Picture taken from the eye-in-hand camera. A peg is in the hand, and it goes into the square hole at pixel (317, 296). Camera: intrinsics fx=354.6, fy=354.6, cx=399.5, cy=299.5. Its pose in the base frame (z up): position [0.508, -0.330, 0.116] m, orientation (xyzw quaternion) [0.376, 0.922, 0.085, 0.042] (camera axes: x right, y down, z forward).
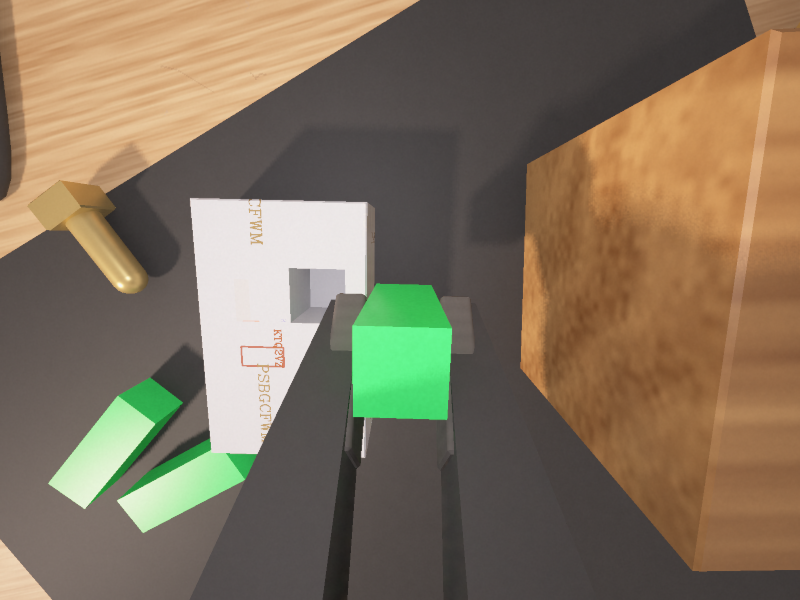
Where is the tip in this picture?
[403, 311]
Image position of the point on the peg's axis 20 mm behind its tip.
[402, 332]
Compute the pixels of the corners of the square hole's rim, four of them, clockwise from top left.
[288, 268], [345, 269], [345, 324], [290, 322]
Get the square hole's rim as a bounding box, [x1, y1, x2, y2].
[288, 268, 345, 324]
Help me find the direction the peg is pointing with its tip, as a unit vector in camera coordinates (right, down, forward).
[0.02, -0.19, 0.98]
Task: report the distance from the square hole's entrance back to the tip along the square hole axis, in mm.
1.1
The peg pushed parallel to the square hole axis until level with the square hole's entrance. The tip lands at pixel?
[403, 310]
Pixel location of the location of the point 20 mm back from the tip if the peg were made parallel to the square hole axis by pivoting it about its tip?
[402, 332]
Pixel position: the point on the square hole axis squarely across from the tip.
[316, 297]
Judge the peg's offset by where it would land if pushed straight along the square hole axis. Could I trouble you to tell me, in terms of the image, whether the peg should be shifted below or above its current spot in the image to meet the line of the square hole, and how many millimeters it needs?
Above, 3.6 mm
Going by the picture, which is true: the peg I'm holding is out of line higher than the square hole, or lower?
lower
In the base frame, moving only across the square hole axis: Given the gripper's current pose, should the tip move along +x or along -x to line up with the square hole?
+x
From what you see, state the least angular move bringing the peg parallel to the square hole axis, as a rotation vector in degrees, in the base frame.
[0, 0, 0]
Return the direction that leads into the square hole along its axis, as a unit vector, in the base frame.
[0.00, 0.00, -1.00]
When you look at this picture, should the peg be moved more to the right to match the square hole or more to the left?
left
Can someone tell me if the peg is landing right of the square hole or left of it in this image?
It's landing right of it.
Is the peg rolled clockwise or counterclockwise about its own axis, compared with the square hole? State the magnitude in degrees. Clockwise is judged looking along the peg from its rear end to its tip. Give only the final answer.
0°
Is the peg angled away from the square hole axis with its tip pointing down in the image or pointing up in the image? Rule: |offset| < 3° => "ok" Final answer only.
ok
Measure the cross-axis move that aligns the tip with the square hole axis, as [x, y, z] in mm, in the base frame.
[13.7, -18.6, 0.0]
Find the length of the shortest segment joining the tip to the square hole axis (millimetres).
23.1
